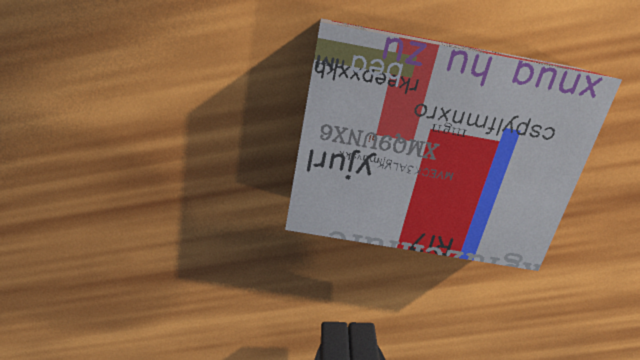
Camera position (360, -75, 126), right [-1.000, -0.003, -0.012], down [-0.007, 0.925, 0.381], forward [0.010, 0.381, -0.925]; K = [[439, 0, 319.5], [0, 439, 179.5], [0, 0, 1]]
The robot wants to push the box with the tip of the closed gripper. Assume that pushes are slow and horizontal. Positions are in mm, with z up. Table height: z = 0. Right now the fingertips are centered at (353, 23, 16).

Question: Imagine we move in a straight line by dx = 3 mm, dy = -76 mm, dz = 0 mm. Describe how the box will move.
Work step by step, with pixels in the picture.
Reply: The push goes from (347, 332) to (345, 91).
In the picture, it goes mostly up.
The center of mass is at (432, 147). Projected to the push's height, it's at (436, 154).
The push's line passes left of the center of mass.
Pushing up, left of the center of mass, turns it clockwise.
Answer: It slides, and turns clockwise by about 45° (seen from above).
